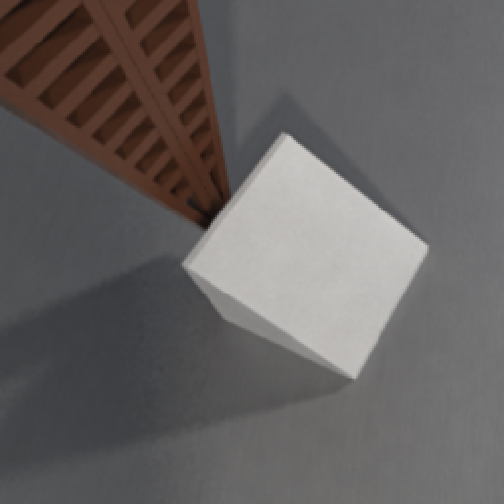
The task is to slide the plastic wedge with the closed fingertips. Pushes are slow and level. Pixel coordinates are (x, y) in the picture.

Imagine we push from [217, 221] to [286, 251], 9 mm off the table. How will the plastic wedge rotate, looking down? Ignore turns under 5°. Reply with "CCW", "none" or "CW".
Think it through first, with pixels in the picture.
In the picture, it goes mostly right.
The center of mass is at [303, 257]. Projected to the push's height, it's at [305, 262].
The push's line passes through the center of mass.
Pushing right, through the center of mass, slides it with almost no turn.
Answer: none
